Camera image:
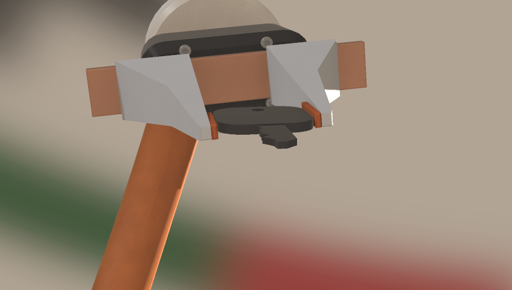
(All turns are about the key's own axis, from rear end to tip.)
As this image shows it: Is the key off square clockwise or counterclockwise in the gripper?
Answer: Clockwise

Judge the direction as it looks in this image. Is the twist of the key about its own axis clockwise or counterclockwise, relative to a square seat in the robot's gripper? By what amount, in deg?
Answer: Clockwise, 4°
